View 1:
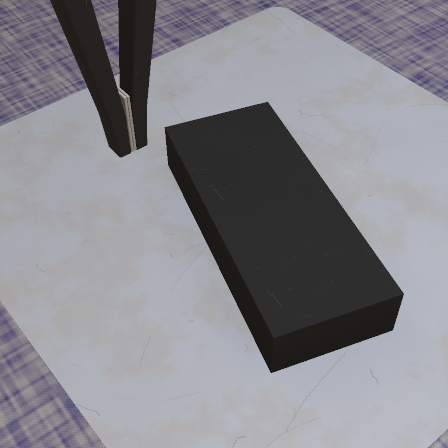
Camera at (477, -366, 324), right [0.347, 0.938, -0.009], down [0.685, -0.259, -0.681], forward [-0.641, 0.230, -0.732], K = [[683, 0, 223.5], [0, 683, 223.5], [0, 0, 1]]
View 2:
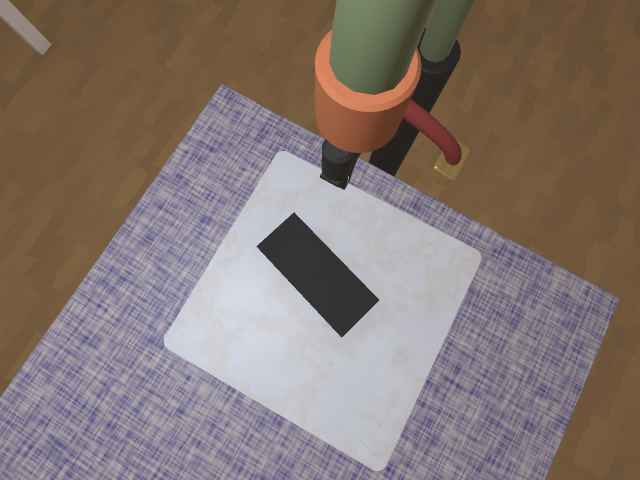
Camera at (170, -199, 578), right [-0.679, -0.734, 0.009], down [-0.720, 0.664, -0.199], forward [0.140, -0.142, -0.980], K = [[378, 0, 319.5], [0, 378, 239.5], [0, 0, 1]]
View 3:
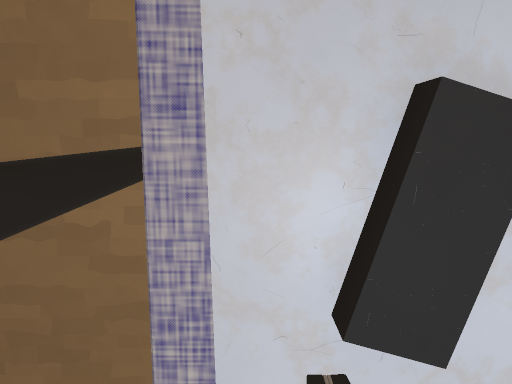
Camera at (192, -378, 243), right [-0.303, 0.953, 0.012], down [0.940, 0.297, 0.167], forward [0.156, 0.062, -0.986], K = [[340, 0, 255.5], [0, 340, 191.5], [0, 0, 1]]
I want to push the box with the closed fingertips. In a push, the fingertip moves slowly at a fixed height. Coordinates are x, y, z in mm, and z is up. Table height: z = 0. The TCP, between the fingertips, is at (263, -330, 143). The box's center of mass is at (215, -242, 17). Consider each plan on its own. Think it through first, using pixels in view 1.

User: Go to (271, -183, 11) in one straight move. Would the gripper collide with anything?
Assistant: Path of the gripper's tip: (128, 145) to (398, 266)
Height above the table: 143 mm to 11 mm
After 165 mm, a finger hits the box at (370, 256).
Answer: Yes.

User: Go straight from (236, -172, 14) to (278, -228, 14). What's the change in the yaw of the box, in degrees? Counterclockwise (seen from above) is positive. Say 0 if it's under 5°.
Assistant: Center of mass: (269, 220)
Path: (385, 217) to (335, 293)
Looking along the push, its line passes 59 mm left of the center of mass.
Pushing on the left turns it clockwise.
Answer: -19
